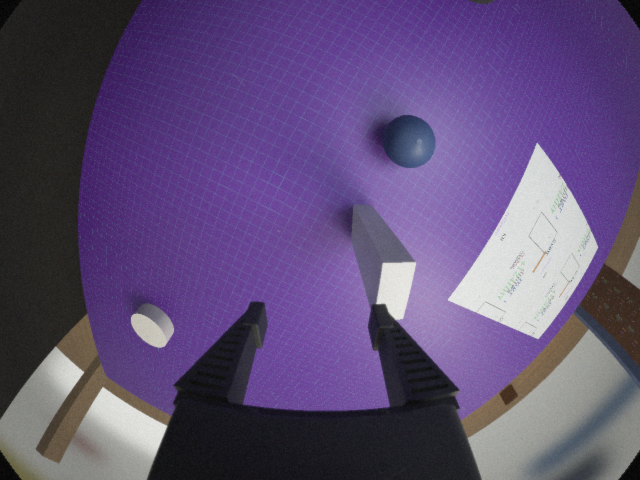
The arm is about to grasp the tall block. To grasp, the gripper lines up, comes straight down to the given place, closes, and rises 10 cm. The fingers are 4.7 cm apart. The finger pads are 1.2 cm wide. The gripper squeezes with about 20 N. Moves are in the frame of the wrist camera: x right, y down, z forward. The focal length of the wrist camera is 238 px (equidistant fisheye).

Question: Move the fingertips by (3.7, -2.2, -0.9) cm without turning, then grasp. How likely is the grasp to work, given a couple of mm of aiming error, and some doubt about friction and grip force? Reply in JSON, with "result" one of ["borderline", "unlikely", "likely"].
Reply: {"result": "unlikely"}
